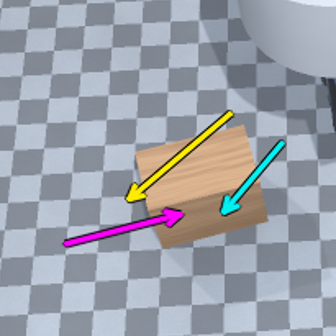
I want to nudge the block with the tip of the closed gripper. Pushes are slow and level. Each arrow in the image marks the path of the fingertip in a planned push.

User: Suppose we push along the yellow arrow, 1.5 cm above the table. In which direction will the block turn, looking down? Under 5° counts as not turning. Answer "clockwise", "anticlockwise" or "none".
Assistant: anticlockwise
